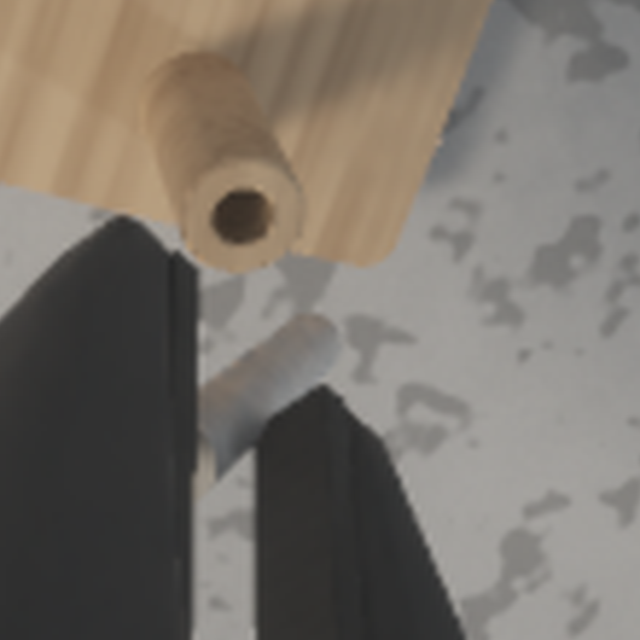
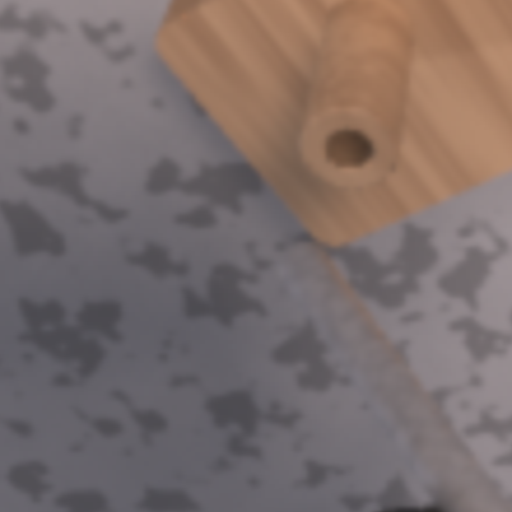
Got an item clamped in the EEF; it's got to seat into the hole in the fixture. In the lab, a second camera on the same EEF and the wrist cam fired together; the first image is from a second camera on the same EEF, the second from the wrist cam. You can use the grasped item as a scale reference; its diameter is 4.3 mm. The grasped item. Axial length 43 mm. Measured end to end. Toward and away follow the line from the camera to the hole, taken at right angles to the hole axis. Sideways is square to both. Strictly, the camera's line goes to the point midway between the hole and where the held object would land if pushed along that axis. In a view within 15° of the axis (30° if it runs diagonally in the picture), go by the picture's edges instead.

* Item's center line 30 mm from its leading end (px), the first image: (225,417)
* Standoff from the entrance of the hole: 16.1 mm
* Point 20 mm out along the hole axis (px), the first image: (299,350)
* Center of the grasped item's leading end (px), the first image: (310,343)
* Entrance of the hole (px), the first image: (243,217)

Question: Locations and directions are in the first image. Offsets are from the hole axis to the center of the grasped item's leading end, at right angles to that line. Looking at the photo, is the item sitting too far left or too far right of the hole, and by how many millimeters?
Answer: Too far right, 0.8 mm

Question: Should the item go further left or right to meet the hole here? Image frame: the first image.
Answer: left
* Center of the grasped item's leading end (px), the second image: (301,261)
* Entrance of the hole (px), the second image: (349,150)

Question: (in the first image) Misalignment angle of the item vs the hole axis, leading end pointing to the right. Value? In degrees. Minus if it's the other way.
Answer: +11.0

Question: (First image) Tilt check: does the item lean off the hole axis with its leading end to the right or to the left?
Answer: Right
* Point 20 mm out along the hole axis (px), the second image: (325,293)

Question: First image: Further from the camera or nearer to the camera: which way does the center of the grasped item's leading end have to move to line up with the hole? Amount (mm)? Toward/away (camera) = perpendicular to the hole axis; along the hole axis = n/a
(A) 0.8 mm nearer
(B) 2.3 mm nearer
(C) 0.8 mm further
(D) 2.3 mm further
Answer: B

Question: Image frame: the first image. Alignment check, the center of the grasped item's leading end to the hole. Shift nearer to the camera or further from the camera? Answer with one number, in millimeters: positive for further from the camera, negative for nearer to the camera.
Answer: -2.3
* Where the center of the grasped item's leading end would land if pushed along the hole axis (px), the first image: (264,238)
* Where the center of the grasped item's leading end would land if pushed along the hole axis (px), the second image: (323,150)

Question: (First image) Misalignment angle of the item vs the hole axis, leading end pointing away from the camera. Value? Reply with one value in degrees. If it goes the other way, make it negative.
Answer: +28.7

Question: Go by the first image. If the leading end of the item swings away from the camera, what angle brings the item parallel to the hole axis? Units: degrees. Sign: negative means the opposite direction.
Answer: -28.7

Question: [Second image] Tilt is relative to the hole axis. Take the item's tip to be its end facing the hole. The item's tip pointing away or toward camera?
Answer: away

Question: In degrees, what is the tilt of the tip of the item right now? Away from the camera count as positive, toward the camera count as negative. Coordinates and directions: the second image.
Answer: +8.0°
